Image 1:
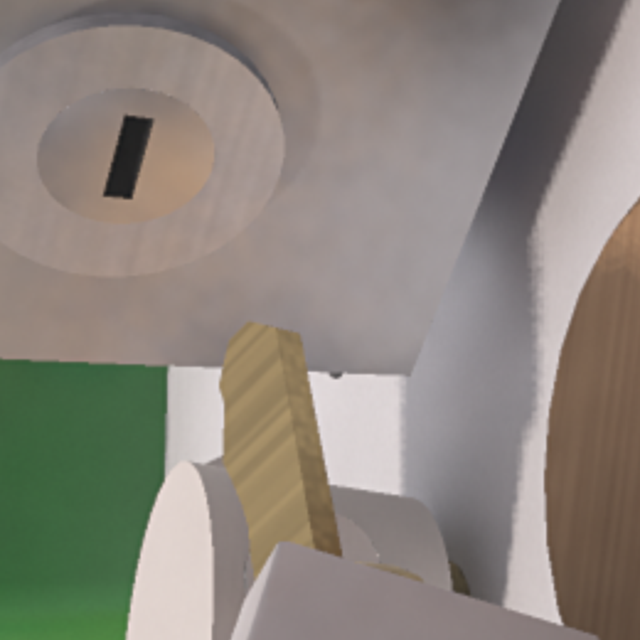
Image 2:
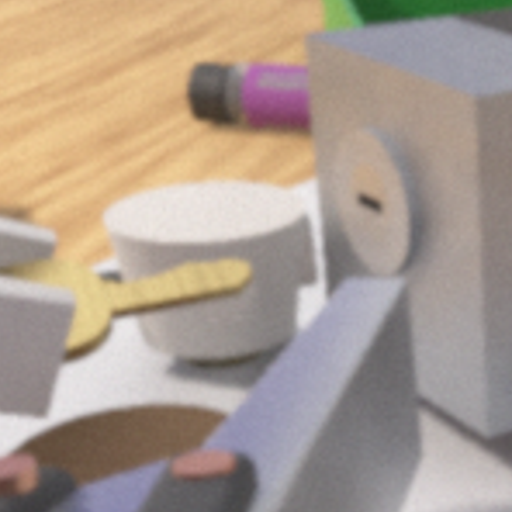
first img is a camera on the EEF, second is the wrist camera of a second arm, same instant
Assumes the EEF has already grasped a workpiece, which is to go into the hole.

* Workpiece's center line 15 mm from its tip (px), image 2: (161, 289)
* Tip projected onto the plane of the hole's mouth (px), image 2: (372, 244)

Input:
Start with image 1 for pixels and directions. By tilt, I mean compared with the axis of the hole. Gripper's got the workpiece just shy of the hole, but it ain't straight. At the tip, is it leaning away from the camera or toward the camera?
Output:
Toward

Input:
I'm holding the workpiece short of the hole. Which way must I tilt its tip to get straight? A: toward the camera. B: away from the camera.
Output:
B
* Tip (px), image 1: (250, 333)
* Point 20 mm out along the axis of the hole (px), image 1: (140, 292)
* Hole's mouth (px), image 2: (370, 203)

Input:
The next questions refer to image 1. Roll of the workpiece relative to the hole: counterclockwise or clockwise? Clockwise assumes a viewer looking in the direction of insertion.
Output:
Clockwise

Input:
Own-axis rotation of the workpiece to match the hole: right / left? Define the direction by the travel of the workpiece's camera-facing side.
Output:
Left

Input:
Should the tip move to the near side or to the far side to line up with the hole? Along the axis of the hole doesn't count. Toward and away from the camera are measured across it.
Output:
Near side
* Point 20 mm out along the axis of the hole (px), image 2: (267, 223)
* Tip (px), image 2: (250, 271)
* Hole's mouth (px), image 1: (128, 157)
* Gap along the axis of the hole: 24 mm
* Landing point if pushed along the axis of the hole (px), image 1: (219, 171)

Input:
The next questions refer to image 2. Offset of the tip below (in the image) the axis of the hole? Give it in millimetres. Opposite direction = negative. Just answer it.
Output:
7

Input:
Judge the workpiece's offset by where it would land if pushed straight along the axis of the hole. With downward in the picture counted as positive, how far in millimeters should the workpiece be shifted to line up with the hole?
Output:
-7 mm
